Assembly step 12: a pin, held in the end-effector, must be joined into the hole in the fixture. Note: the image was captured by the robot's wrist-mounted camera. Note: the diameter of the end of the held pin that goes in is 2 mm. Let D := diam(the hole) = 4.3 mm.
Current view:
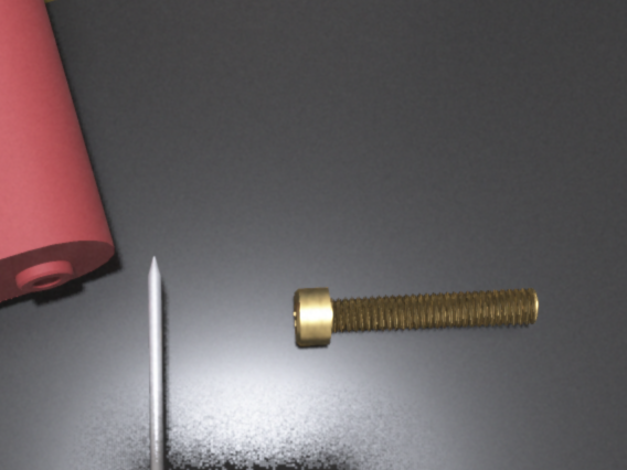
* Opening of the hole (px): (46, 282)
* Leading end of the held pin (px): (154, 256)
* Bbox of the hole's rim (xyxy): [33, 277, 60, 287]
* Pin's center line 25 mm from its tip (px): (156, 419)
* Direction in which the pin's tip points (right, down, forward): [-0.01, -1.00, 0.08]
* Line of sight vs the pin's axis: 77 degrees
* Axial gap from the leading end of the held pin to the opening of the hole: 1.2 mm
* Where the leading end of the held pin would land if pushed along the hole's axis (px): (152, 249)
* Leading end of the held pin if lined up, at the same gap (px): (48, 290)
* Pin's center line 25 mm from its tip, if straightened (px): (199, 413)
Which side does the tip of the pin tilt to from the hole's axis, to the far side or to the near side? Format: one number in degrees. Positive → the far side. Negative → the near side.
-2
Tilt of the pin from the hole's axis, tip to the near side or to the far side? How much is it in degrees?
Near side, 2 degrees
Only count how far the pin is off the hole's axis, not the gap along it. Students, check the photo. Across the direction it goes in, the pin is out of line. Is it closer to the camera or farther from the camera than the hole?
Closer
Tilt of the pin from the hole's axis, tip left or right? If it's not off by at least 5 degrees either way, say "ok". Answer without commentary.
Right
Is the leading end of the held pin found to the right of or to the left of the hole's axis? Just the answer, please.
Right
